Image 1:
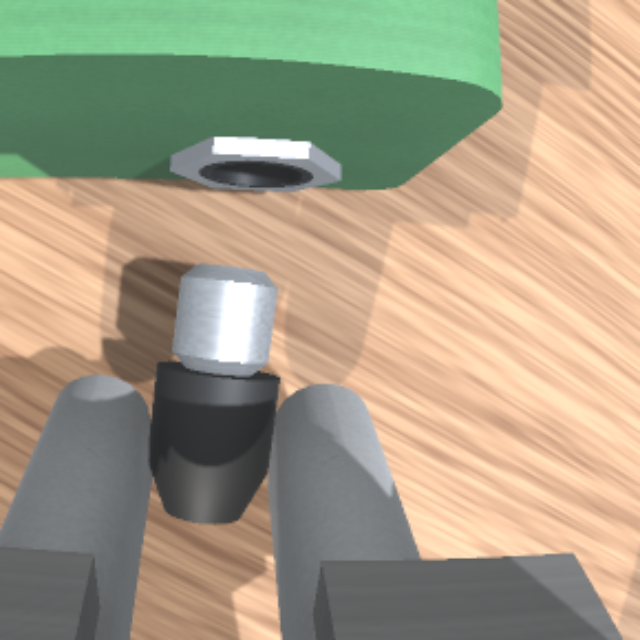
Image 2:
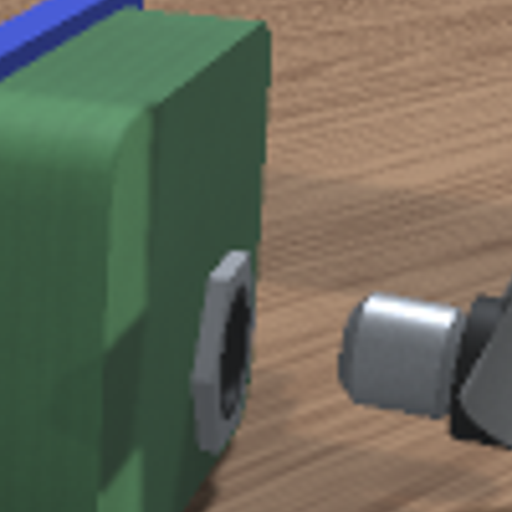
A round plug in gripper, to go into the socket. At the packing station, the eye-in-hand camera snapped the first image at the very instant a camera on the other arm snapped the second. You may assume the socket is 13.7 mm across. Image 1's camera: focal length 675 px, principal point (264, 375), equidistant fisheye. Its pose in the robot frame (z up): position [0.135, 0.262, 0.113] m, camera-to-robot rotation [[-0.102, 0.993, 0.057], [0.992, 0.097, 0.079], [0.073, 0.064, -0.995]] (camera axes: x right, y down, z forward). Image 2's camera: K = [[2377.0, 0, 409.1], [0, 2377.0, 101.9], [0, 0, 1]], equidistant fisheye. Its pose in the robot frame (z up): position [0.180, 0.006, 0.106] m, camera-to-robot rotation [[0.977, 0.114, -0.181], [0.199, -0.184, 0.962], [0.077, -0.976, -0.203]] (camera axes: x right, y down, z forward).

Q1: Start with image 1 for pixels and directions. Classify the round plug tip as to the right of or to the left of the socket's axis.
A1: Left
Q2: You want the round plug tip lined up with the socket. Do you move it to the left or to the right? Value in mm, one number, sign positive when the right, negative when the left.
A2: 3
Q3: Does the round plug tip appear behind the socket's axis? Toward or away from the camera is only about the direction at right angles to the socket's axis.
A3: No
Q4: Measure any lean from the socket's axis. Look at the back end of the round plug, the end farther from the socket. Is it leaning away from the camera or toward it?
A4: Away
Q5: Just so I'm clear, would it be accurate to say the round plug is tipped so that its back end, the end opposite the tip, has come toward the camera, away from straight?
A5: No
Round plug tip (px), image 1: (231, 268)
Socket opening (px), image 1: (256, 175)
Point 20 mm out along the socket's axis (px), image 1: (249, 314)
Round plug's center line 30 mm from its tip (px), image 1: (205, 483)
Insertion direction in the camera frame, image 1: [0.04, -1.00, -0.06]
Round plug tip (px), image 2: (348, 344)
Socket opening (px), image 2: (234, 352)
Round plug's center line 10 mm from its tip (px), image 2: (432, 360)
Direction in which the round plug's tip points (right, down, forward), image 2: [-0.97, -0.16, 0.19]
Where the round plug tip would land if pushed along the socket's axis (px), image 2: (230, 330)
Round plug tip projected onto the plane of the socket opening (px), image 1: (236, 168)
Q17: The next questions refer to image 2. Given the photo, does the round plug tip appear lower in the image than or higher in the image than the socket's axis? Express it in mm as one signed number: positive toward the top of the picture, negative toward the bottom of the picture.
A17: 2
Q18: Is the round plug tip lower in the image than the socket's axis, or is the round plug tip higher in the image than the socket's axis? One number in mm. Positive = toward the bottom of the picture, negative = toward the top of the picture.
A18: -2
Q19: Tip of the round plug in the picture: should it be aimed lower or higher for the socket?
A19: lower
